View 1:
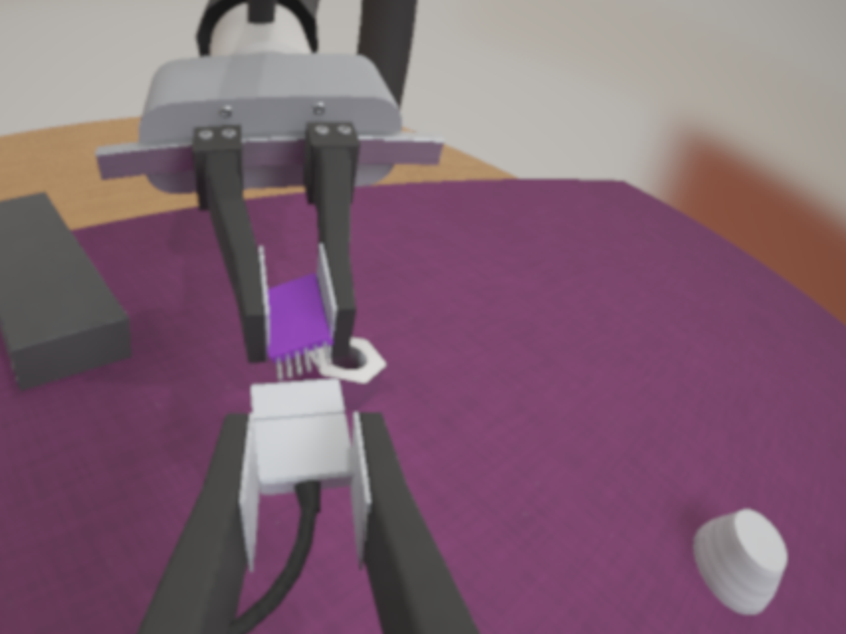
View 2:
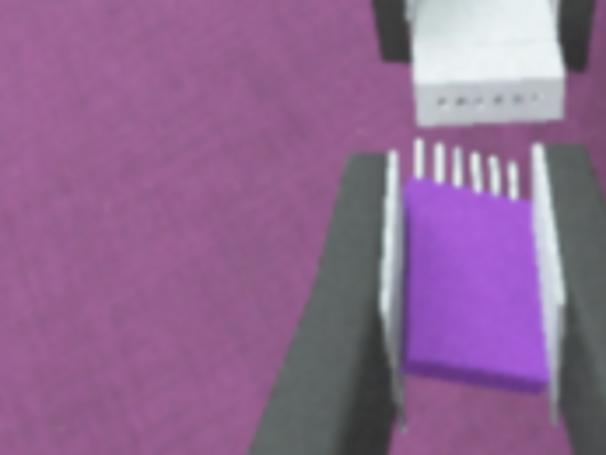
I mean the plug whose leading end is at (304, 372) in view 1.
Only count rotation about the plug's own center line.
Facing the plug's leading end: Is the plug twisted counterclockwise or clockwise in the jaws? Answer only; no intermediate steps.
counterclockwise
